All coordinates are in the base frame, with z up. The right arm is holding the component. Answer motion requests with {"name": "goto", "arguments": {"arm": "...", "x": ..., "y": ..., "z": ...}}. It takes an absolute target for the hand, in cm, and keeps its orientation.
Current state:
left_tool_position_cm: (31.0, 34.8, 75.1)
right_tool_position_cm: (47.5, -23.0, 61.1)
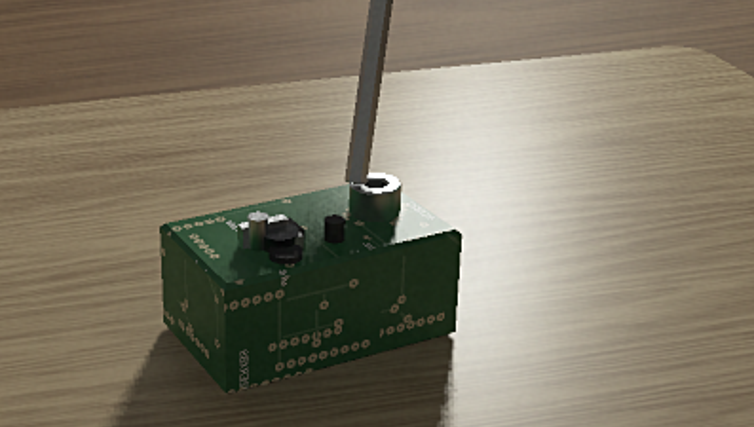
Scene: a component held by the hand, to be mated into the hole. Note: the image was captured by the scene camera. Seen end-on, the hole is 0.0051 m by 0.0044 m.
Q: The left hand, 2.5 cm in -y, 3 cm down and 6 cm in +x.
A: {"name": "goto", "arguments": {"arm": "left", "x": 37.0, "y": 32.3, "z": 72.1}}

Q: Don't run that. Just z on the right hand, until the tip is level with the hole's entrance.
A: {"name": "goto", "arguments": {"arm": "right", "x": 47.5, "y": -23.0, "z": 61.0}}
